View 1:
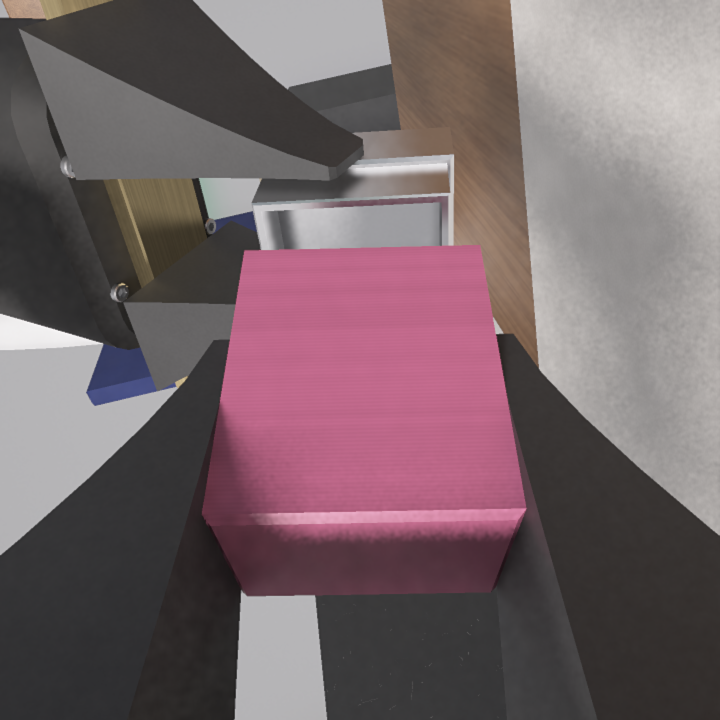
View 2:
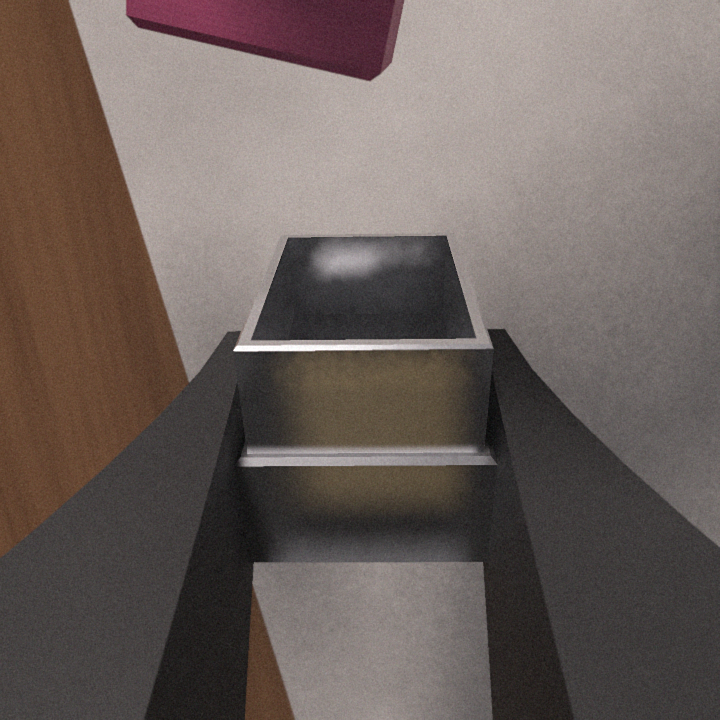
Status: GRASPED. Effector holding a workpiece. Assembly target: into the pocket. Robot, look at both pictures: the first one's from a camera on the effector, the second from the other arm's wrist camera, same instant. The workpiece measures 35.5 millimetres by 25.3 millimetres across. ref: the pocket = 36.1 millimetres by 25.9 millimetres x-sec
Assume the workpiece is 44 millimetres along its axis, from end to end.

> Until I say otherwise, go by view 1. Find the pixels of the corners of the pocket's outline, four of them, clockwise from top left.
[260, 211], [441, 202], [442, 311], [281, 316]

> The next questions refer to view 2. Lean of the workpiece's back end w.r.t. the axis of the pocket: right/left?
right

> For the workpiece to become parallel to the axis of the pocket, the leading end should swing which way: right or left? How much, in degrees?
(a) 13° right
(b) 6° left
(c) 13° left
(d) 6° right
a

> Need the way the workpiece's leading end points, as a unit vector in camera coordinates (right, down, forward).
[-0.20, 0.87, 0.45]

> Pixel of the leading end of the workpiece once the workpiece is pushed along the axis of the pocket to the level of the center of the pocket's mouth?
[300, 268]

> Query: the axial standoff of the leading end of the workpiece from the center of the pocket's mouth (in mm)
28.4

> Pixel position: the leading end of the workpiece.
[285, 51]

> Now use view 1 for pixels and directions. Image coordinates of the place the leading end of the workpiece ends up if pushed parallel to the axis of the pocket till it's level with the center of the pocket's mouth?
[372, 222]

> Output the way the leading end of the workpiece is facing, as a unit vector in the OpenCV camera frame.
[-0.01, -0.78, 0.62]

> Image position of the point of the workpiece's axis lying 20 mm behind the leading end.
[365, 400]

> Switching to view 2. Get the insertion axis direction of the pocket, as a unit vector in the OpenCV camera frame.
[0.02, 0.87, 0.49]

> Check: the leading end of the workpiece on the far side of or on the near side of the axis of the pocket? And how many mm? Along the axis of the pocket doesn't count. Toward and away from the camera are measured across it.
4.8 mm to the far side

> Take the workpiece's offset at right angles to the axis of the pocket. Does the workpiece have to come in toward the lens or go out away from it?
in

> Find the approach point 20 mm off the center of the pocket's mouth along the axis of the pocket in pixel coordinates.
[362, 128]

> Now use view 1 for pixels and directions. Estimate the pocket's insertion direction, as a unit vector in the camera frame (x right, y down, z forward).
[0.05, -0.63, 0.77]

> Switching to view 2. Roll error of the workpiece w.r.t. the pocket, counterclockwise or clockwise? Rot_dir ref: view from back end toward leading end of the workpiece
clockwise

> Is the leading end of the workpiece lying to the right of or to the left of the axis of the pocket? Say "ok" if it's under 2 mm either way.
left

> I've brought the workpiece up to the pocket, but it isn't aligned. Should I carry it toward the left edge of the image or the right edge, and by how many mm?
The right edge, 9.1 mm

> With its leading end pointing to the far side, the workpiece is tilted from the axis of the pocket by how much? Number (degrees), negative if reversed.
-1

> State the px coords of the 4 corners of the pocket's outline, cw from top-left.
[288, 237], [446, 235], [476, 338], [250, 340]

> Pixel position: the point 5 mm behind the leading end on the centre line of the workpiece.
[291, 6]

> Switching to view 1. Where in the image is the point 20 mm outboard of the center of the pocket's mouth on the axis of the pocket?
[349, 318]

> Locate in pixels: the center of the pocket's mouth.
[356, 263]

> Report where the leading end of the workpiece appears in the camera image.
[364, 301]

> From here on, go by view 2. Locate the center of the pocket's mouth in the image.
[365, 279]

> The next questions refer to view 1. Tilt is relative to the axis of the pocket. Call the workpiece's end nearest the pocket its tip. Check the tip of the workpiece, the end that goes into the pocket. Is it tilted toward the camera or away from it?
Toward the camera
